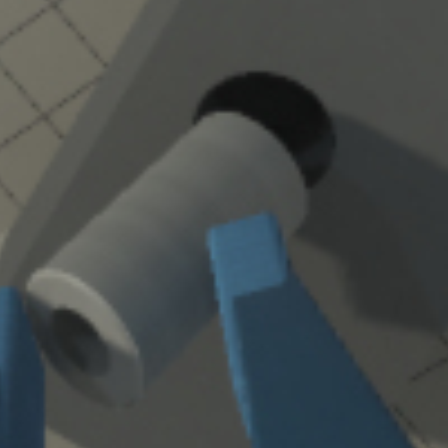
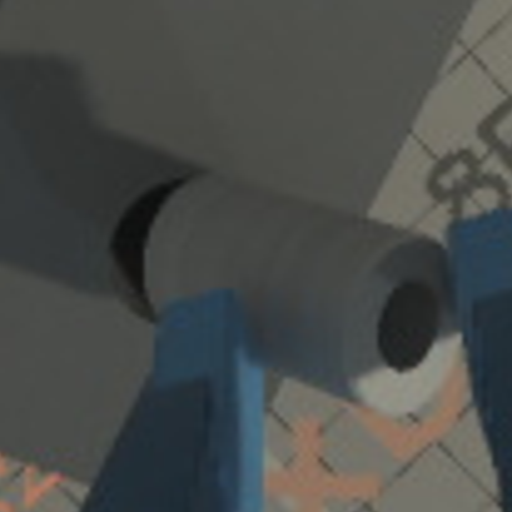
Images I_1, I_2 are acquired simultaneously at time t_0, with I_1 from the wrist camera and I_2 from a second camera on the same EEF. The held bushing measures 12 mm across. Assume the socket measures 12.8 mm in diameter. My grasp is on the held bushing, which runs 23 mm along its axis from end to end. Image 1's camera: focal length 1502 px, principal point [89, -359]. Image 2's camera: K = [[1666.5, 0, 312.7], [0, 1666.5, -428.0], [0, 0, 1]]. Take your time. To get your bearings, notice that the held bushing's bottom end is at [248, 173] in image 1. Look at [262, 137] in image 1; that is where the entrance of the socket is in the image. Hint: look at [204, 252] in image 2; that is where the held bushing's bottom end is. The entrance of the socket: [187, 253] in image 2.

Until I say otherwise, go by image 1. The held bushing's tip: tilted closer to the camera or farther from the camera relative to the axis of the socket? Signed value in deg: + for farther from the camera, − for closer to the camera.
-13

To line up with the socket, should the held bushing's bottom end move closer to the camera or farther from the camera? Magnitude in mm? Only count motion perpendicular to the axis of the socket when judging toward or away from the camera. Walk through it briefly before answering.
Image 1: tip at [248, 173], socket at [262, 137]
Image 2: tip at [204, 252], socket at [187, 253]
Let g be the gap along the axis, d the offset away from image 1's camera, and s the offset to the right in image 1
s ≈ -0.8 mm
In image 1 it looks 3.1 mm out along the axis: 0.51 g + 0.86 d = 3.1
In image 2 it looks 0.4 mm out along the axis: 0.48 g - 0.84 d - 0.26 s = 0.4
Solving: g = 3.3 mm, d = 1.7 mm
Answer: closer, 1.7 mm

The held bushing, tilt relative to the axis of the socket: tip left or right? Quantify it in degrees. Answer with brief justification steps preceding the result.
Tip at [248, 173]
20 mm back along its center line: [104, 318]
If it were straight, that would be at [230, 322]
The difference has a component of 128.9 px left
At about 13.17 px/mm, that's 128.9 / 13.17 = 9.8 mm
Its back end leans asin(9.8 / 20) = 29° that way, so its tip points right
Answer: right, 29 degrees
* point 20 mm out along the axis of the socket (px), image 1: [247, 277]
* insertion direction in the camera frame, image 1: [0.17, -0.22, 0.96]
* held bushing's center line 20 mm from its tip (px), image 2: [379, 314]
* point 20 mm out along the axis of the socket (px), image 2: [224, 395]
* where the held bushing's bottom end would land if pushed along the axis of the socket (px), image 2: [199, 232]
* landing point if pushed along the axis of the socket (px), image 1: [251, 152]

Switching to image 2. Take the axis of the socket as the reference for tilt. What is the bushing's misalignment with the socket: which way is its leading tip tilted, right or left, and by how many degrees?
Left, 32 degrees
